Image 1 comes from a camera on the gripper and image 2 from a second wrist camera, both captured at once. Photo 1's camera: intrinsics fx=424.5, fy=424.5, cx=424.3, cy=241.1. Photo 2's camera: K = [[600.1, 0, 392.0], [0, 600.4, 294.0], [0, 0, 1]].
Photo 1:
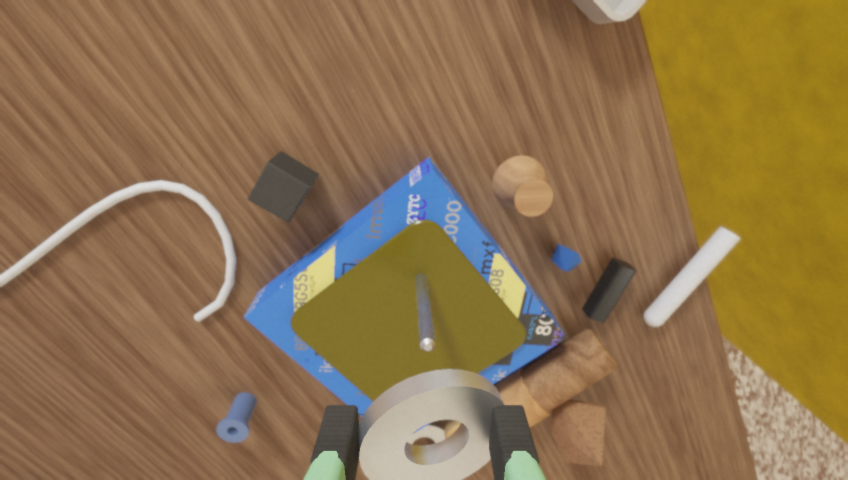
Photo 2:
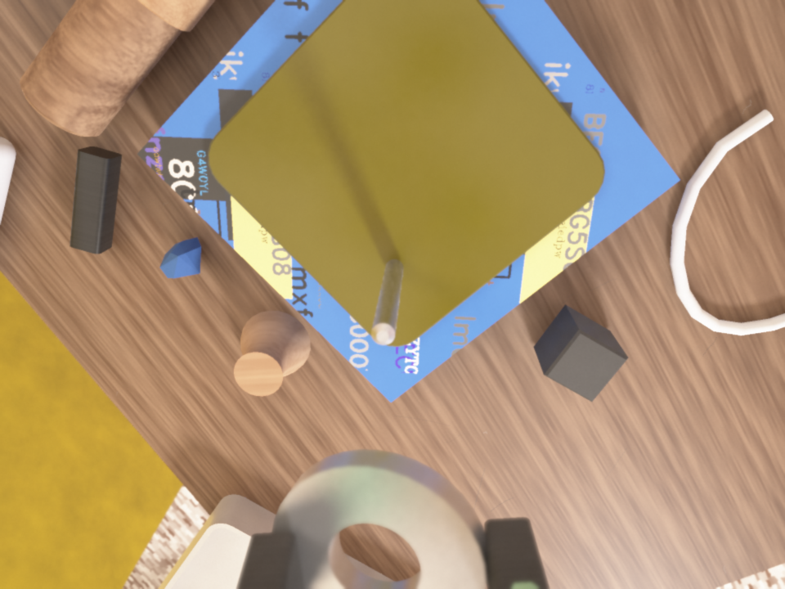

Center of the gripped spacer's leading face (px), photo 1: [431, 423]
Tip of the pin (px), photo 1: [427, 347]
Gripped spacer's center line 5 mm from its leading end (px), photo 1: [436, 440]
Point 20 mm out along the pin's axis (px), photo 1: [431, 383]
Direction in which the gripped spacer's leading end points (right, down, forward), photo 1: [-0.24, -0.47, 0.85]
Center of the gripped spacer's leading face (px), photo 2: [382, 543]
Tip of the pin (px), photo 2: [382, 336]
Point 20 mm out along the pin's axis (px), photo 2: [376, 374]
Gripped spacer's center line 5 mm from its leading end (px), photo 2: [375, 561]
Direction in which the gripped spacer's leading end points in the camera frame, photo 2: [0.25, -0.28, 0.93]
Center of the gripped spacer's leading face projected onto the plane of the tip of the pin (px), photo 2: [397, 394]
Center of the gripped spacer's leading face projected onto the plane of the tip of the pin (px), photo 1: [421, 310]
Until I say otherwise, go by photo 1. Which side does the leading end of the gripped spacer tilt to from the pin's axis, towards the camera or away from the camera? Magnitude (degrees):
Towards, 6°
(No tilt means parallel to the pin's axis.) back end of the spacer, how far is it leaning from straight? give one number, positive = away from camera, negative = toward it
+6°
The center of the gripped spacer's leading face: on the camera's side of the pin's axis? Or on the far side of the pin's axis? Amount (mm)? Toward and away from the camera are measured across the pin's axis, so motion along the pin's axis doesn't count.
Camera's side, 17 mm
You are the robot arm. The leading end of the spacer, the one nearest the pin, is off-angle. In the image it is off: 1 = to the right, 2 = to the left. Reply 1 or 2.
2
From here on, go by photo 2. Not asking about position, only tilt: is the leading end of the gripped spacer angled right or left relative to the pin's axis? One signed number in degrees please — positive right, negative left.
11
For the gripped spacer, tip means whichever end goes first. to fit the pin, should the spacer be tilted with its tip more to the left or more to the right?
left
